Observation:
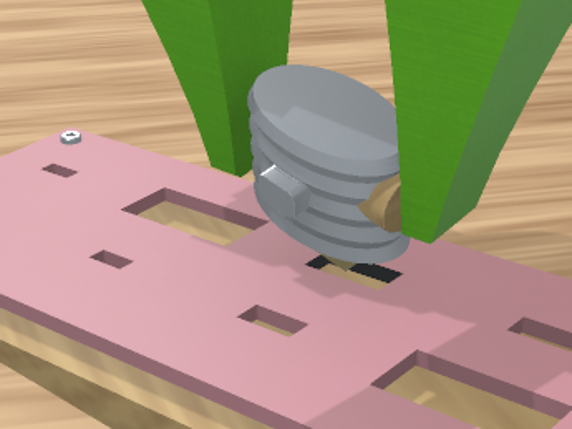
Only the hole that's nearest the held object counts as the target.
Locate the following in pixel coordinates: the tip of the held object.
(330, 241)
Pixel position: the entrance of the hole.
(353, 269)
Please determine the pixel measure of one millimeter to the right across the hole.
6.2
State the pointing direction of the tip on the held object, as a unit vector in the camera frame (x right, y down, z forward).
[0.15, 0.66, 0.73]
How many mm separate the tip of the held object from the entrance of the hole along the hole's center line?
3.5 mm
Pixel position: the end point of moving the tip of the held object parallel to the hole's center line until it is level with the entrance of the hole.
(329, 259)
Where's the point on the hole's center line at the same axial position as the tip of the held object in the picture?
(354, 250)
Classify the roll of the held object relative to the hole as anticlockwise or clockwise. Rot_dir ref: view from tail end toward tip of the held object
Clockwise
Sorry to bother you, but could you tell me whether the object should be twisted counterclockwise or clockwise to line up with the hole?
Counterclockwise
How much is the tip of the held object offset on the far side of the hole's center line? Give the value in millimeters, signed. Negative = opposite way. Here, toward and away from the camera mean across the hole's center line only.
+3.0
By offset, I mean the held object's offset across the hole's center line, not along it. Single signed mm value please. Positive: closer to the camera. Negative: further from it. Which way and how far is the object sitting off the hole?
-3.0
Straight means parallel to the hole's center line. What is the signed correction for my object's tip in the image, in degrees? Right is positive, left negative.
-2°
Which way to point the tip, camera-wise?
Toward the camera.
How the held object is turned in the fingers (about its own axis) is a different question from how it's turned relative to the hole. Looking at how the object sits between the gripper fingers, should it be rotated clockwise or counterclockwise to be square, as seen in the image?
Counterclockwise
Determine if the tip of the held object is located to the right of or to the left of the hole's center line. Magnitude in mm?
3.9 mm left
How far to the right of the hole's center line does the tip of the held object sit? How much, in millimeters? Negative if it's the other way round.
-3.9
